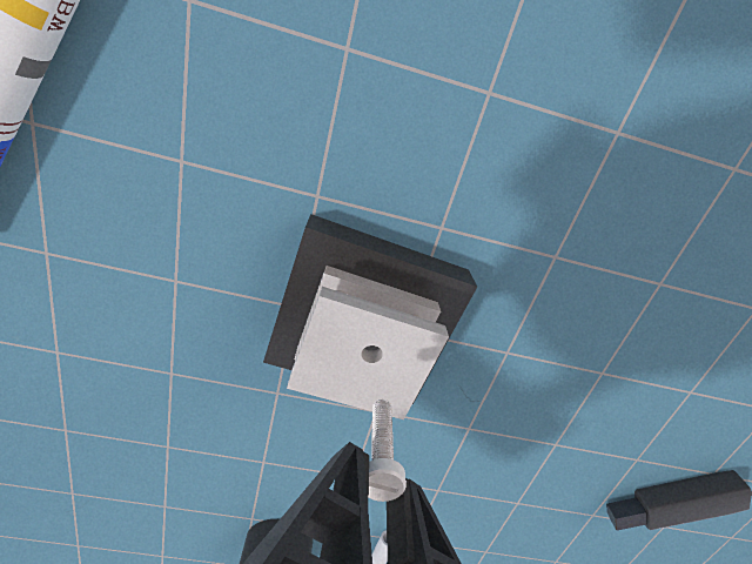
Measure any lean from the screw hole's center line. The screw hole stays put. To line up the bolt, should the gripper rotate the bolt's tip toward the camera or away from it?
Rotate the tip 2° toward the camera.
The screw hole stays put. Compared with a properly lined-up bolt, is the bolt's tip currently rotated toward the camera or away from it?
The tip is rotated 2° away from the camera.
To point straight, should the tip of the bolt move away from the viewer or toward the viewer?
toward
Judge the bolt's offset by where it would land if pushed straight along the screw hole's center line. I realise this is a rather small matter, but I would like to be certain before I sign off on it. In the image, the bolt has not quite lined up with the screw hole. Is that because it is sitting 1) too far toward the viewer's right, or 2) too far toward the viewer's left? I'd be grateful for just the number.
1
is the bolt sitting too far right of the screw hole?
yes
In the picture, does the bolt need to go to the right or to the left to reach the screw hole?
It needs to go to the left.
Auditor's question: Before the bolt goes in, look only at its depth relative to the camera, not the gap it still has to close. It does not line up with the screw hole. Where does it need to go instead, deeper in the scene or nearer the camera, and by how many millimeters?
Nearer the camera, 1.7 mm
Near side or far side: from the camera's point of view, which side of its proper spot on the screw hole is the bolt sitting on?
Far side
